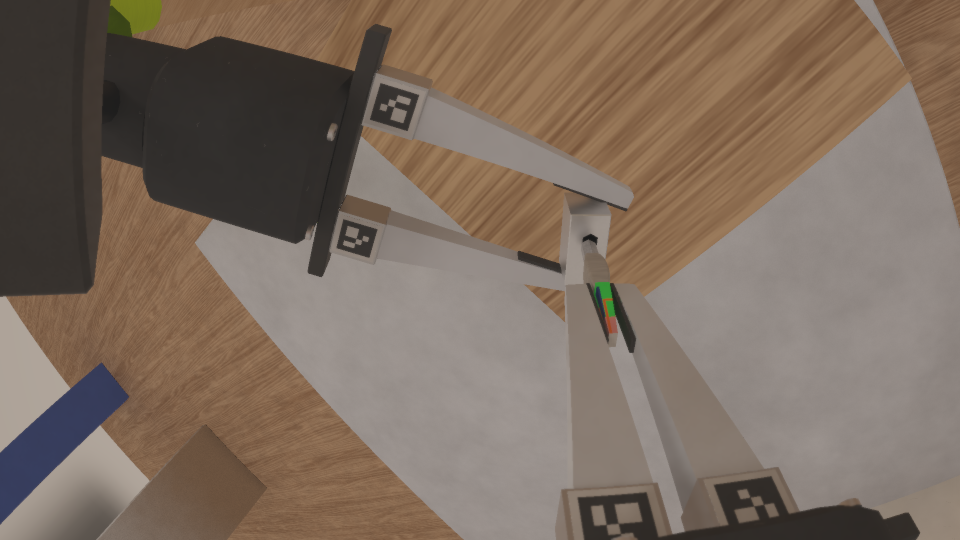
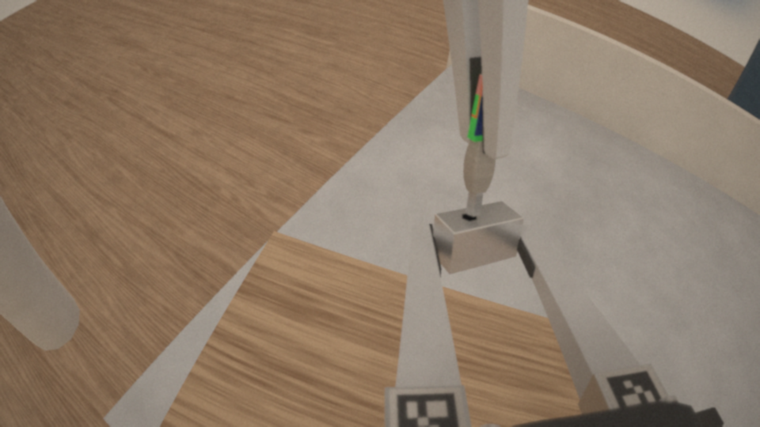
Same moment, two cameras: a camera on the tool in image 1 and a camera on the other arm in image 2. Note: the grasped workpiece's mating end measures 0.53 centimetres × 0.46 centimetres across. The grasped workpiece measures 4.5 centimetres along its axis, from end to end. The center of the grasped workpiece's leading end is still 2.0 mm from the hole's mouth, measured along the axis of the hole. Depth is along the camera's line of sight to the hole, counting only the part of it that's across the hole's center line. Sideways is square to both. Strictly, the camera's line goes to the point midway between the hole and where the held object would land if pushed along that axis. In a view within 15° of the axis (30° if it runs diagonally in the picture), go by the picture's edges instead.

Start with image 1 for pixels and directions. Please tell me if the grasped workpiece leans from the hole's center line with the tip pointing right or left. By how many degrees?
Right, 1.1 deg
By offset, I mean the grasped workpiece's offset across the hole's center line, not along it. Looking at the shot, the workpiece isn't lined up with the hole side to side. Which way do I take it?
Right
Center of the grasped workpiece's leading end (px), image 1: (588, 246)
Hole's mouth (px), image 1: (590, 241)
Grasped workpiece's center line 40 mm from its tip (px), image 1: (609, 326)
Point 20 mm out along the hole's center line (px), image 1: (601, 276)
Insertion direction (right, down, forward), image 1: [0.01, -0.56, 0.83]
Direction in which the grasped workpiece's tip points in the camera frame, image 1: [0.02, -0.57, 0.82]
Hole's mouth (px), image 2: (469, 217)
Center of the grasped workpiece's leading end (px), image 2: (473, 212)
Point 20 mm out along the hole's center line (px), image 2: (475, 161)
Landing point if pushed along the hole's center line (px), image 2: (472, 218)
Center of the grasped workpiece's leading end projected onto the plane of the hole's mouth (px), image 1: (587, 242)
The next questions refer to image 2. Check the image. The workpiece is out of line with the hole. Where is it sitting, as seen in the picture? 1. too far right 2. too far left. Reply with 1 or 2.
1
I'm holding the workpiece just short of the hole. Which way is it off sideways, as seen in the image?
Right.
